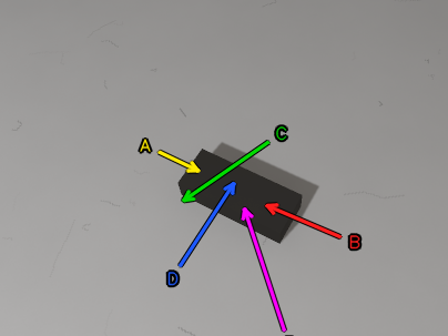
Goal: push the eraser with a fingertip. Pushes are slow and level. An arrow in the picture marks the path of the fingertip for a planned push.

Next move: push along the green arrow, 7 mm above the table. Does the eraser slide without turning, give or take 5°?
No.
